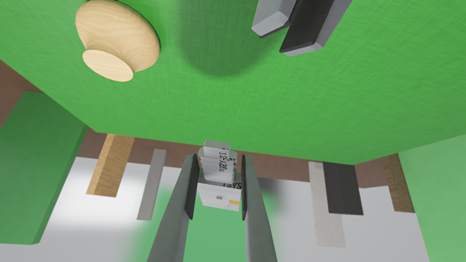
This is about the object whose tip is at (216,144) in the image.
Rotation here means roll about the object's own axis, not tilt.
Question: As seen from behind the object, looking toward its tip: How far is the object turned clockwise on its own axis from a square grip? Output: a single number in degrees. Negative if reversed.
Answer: -9
